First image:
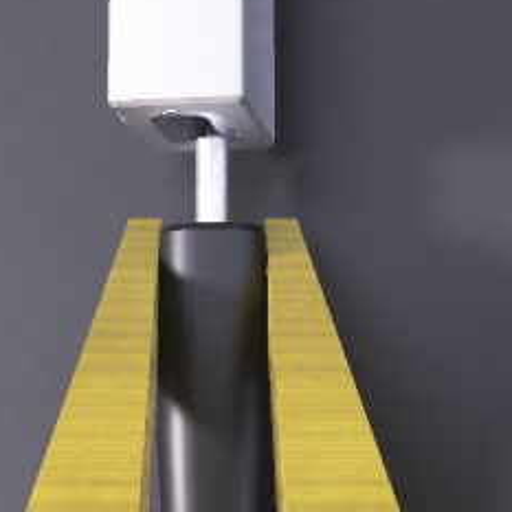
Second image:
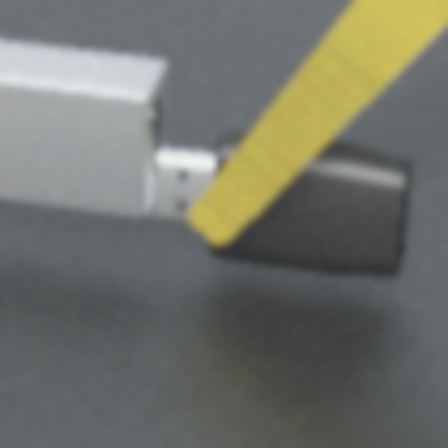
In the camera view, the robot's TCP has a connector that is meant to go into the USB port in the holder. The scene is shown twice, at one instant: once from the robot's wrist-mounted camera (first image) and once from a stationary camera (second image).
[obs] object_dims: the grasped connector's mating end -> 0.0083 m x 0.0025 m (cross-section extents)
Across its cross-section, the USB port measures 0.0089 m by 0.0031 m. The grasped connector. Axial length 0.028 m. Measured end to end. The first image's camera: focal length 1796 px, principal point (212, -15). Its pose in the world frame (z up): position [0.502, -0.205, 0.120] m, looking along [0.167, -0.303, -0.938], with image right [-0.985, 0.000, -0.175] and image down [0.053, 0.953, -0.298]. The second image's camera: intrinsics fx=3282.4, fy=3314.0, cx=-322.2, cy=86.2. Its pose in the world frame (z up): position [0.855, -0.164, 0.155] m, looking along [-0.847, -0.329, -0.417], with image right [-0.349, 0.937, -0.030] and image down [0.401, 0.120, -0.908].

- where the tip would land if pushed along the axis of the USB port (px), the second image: (155, 183)

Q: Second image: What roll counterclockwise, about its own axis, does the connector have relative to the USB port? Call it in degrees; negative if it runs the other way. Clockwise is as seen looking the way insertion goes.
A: -10
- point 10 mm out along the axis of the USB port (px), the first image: (194, 265)
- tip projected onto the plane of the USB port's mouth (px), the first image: (212, 144)
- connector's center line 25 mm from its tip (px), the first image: (212, 488)
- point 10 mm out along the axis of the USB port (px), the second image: (244, 151)
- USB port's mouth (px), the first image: (195, 128)

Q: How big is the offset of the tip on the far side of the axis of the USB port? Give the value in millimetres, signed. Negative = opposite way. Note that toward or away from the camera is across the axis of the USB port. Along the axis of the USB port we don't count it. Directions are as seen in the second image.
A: 3

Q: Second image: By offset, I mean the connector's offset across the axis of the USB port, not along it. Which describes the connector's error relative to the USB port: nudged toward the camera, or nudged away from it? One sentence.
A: It's nudged away from the camera.
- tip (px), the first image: (212, 146)

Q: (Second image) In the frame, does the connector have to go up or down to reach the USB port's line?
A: It has to go up in the frame.

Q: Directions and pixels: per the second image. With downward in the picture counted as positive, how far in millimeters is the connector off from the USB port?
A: +5 mm
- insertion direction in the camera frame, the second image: [-0.94, -0.12, 0.33]
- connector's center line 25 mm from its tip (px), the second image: (378, 213)
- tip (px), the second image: (156, 184)
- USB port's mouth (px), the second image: (155, 140)

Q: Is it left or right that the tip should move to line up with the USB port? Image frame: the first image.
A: left

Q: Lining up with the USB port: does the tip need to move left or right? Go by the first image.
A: left
